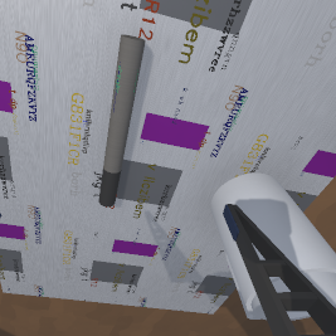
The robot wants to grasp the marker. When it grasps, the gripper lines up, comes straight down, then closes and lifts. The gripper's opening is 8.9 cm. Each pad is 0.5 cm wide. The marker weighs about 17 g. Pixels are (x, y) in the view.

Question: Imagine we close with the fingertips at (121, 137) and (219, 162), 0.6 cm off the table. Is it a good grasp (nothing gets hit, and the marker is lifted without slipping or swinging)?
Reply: No.
